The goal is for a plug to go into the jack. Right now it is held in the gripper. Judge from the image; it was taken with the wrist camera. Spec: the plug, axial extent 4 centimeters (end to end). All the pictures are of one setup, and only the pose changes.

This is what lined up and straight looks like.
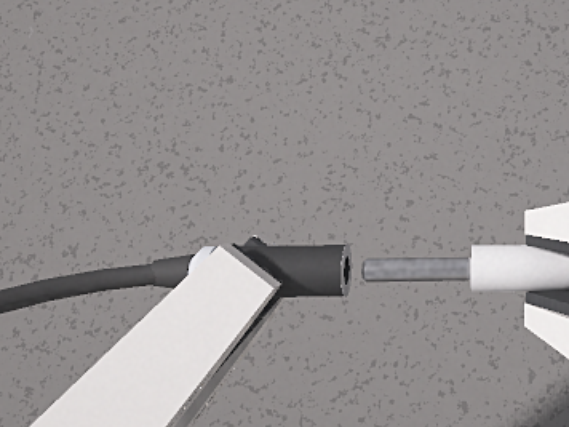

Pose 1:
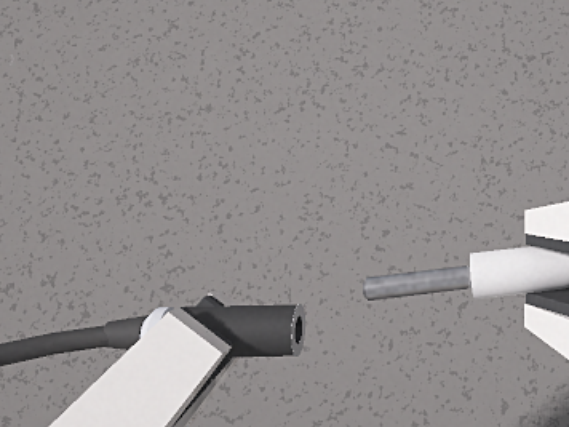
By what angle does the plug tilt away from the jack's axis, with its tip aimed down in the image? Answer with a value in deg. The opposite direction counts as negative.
6
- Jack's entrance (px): (298, 330)
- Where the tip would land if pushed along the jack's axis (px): (294, 290)
